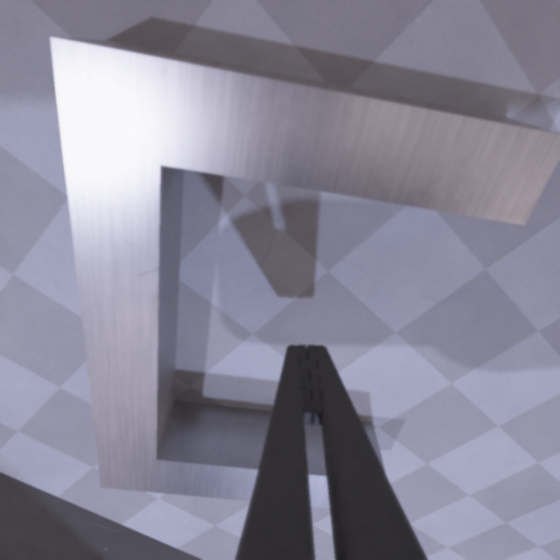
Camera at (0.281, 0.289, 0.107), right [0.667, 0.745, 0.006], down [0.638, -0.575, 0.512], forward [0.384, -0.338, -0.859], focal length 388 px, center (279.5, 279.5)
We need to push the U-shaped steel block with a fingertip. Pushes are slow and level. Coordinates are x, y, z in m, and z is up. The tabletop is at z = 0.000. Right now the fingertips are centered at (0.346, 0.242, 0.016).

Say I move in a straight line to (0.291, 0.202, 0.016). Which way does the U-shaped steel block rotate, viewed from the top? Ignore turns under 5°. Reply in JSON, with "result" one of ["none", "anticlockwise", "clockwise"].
{"result": "none"}

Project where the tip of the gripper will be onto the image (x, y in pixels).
(74, 312)

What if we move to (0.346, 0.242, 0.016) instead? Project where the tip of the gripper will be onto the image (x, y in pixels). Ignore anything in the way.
(304, 349)

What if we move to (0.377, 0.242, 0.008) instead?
(359, 384)

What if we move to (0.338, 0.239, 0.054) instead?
(279, 451)

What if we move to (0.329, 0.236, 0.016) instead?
(252, 328)
